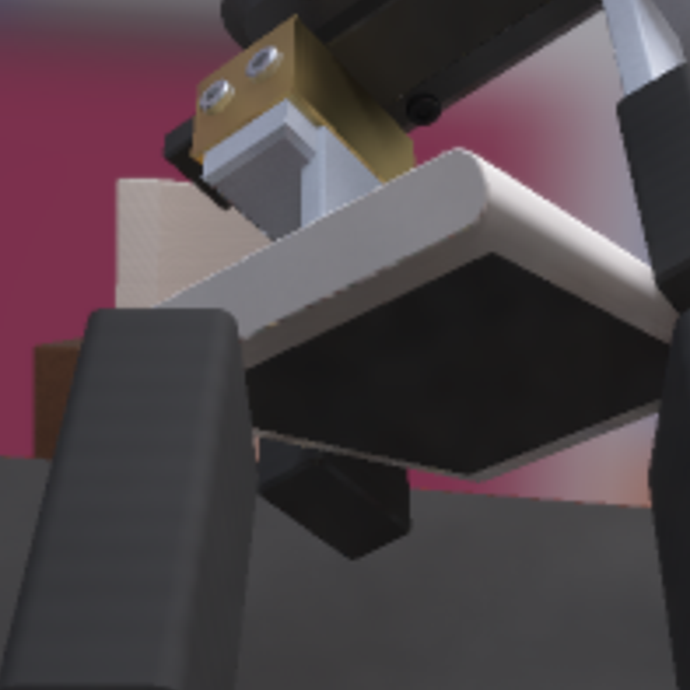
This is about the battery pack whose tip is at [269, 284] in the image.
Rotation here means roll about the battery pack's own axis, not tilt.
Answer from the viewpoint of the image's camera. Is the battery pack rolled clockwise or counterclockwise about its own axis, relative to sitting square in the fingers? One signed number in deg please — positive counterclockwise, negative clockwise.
-3.9

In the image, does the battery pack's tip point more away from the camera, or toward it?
Toward

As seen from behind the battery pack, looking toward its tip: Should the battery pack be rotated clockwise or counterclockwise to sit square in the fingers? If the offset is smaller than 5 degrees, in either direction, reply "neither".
neither
